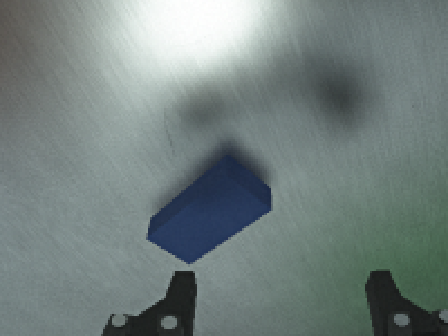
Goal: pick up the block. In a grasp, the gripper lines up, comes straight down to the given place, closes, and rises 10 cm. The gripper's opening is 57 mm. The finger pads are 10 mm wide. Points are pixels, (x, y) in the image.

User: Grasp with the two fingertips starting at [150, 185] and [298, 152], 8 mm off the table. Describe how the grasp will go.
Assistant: It slips out as the fingers close.
